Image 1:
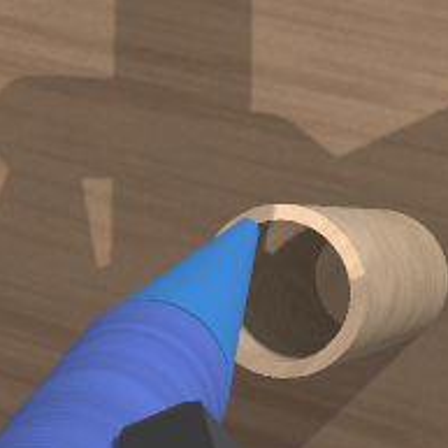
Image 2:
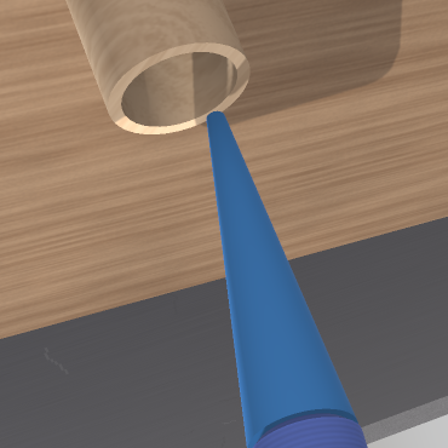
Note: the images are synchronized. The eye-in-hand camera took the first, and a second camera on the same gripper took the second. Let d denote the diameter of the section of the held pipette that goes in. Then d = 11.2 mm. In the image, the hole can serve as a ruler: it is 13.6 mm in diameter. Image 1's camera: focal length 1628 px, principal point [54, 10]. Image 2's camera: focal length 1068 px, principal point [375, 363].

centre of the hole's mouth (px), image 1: [280, 290]
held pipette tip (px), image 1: [247, 229]
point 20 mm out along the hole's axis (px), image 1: [222, 298]
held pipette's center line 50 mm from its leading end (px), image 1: [132, 406]
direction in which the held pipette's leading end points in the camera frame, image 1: [0.27, -0.11, 0.96]
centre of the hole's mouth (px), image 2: [180, 90]
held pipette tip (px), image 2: [215, 118]
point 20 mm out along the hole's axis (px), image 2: [242, 244]
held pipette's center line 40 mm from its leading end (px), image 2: [295, 408]
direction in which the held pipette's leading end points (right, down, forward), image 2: [-0.27, -0.83, 0.48]
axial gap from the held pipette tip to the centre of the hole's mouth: 1.4 mm
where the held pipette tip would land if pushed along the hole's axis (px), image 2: [211, 108]
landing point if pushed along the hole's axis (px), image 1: [251, 229]
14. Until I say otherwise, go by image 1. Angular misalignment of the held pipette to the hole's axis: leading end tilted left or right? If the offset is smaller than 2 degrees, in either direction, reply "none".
left
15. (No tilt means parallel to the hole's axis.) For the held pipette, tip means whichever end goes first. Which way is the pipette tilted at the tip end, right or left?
Left
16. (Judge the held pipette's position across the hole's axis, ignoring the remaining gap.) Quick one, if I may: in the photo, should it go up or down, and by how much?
Down, 5.8 mm
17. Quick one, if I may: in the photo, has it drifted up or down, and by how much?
Up, 5.8 mm
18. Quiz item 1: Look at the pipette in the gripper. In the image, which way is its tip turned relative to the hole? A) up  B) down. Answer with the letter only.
A
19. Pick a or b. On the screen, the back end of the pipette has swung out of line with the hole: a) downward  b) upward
a
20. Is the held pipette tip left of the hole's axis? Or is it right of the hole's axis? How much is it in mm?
left, 2.9 mm
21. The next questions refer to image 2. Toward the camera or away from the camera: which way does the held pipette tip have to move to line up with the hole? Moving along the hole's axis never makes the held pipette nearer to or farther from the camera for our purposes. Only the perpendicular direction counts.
toward
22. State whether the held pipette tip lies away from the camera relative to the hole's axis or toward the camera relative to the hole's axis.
away
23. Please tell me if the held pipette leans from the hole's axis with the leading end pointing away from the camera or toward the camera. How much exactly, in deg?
away, 14 degrees
